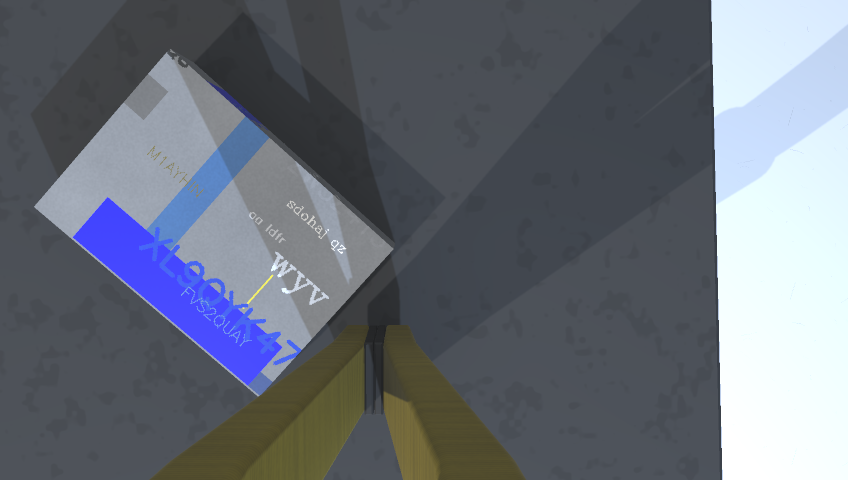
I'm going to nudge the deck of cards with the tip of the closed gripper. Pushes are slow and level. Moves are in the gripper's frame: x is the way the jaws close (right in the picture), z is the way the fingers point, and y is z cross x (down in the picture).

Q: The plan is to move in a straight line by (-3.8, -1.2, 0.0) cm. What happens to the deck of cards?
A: It slides, and turns clockwise by about 20° (seen from above).
